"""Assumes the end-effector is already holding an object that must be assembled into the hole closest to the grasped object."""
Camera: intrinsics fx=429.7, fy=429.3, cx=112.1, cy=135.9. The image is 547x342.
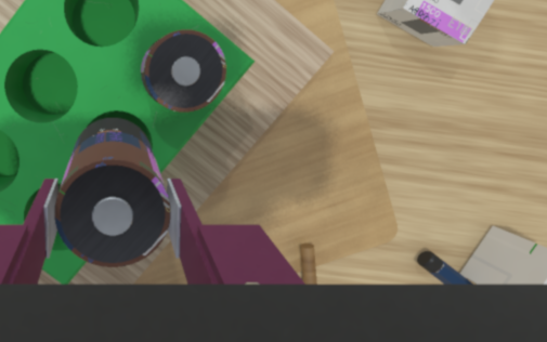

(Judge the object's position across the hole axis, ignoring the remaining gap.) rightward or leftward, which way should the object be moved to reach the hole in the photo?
rightward
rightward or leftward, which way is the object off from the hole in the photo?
leftward
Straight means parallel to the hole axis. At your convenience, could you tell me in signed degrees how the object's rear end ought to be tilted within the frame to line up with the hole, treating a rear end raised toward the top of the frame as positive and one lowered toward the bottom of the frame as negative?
+5°
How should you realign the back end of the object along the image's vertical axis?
Tilt it up
